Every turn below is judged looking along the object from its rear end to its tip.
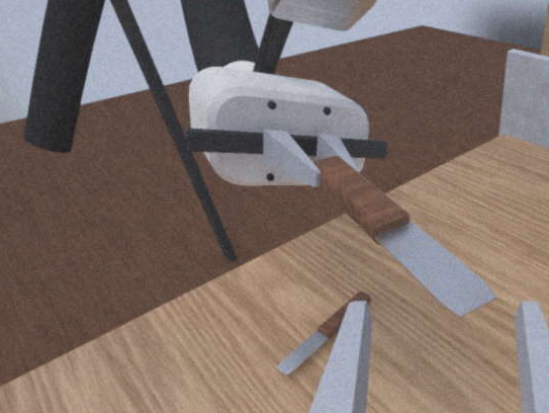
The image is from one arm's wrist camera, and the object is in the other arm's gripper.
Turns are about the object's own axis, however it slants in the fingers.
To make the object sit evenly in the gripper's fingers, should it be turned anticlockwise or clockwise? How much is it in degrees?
Anticlockwise, 17°
